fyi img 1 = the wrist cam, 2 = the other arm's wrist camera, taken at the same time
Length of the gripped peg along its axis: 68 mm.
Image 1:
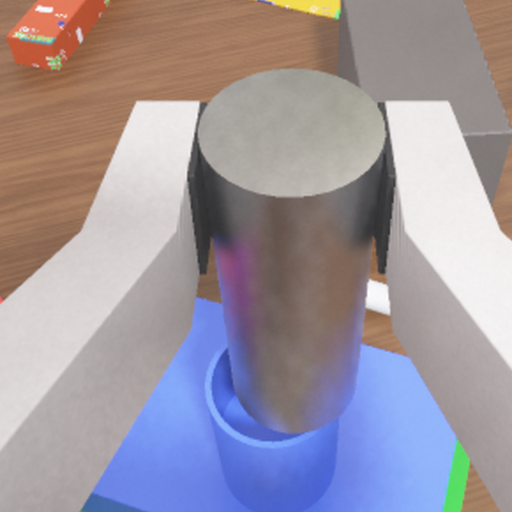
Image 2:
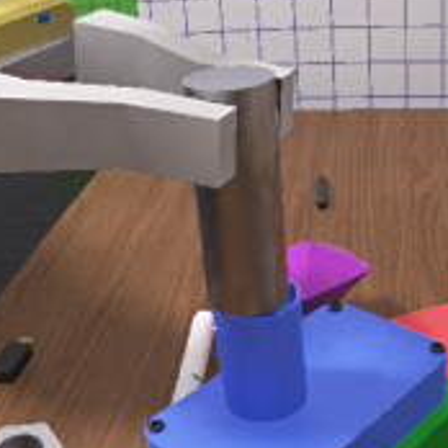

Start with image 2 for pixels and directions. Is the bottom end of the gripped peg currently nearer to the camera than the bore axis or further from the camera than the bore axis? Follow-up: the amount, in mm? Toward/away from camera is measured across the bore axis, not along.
Nearer, 3.9 mm

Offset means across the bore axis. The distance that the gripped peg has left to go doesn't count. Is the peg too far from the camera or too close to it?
Too close to the camera, by 3.9 mm.

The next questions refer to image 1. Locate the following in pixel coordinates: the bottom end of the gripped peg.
[295, 374]

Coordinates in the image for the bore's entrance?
[273, 381]

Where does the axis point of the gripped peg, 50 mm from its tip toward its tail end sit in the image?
[292, 213]

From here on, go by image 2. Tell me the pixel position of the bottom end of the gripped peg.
[248, 294]

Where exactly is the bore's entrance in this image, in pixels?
[255, 295]

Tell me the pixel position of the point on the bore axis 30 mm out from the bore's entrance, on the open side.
[247, 207]

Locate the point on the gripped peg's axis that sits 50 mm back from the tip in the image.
[233, 138]

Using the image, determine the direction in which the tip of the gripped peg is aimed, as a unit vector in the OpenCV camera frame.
[0.03, 0.87, 0.48]

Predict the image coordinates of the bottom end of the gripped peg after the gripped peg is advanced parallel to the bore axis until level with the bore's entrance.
[249, 302]

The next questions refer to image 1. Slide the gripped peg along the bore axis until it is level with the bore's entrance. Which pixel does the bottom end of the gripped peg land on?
[295, 381]
